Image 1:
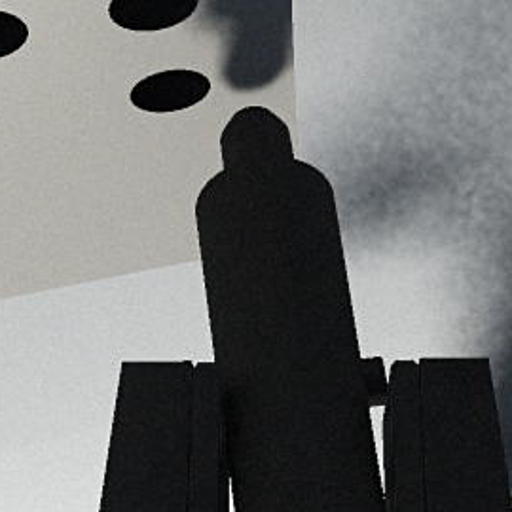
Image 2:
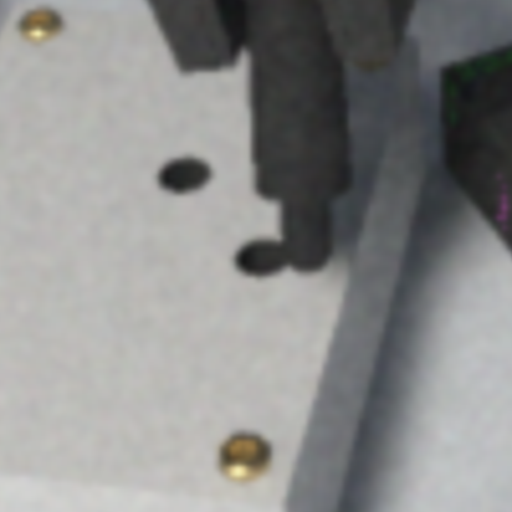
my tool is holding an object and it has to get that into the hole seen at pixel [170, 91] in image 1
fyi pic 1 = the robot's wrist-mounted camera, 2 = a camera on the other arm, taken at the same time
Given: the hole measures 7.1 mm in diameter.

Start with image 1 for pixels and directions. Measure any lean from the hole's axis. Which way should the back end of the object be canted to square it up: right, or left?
It should be canted right.
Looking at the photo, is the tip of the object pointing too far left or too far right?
It's pointing too far right.
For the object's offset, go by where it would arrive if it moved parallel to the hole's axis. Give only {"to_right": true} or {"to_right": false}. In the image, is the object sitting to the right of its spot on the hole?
{"to_right": true}
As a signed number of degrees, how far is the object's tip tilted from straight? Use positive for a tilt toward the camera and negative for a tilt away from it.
-18.6°
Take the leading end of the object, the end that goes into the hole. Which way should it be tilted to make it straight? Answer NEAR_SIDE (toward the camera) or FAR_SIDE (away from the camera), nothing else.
NEAR_SIDE
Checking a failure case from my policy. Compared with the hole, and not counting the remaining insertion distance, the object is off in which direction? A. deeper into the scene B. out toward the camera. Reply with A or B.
A
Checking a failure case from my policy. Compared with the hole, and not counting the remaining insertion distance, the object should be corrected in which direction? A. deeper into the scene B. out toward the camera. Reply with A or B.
B
